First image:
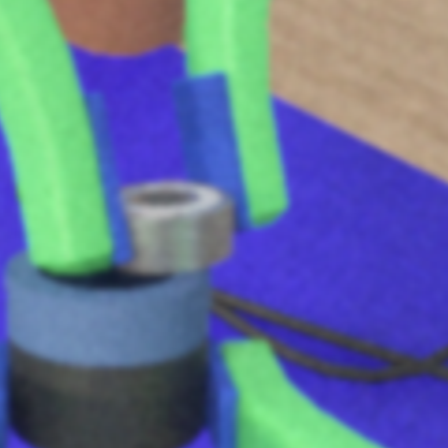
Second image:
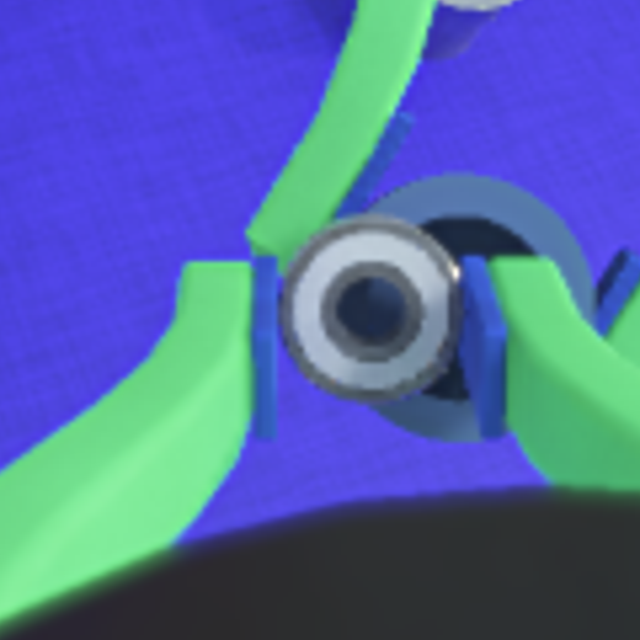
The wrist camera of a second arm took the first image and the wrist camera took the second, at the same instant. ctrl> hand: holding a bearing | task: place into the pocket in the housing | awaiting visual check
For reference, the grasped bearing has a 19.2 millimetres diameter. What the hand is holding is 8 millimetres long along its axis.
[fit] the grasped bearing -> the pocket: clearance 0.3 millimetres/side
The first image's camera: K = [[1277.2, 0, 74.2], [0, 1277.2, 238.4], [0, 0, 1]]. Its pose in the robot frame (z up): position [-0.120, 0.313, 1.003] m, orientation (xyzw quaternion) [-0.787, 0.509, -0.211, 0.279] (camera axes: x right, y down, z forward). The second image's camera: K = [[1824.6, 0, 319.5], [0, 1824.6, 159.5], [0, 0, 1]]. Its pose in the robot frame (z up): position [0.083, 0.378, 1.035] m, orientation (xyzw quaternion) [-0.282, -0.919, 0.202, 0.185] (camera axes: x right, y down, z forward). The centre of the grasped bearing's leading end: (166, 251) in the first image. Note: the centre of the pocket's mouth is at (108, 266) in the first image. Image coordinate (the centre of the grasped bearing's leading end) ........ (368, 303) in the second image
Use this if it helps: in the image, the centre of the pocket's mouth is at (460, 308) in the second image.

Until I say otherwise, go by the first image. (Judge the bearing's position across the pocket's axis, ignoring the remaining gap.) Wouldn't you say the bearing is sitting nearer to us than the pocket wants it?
No
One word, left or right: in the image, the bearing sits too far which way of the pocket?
right
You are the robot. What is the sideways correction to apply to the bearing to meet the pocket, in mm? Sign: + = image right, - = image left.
-8 mm
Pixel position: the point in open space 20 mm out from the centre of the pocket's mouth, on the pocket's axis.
(109, 127)
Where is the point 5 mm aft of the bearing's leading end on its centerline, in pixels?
(165, 217)
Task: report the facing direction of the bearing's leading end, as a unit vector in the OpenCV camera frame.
[0.05, 0.96, 0.29]
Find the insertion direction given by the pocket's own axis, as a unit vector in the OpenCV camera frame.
[0.00, 0.95, 0.31]
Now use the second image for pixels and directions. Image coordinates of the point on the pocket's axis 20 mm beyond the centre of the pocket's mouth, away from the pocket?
(473, 321)
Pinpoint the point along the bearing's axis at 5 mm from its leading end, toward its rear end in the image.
(370, 308)
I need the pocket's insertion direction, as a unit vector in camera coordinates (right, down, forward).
[0.02, 0.02, 1.00]
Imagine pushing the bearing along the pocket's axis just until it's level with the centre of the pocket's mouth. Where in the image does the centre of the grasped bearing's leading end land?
(368, 303)
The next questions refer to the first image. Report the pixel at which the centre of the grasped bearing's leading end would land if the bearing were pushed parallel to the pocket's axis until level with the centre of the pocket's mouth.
(166, 255)
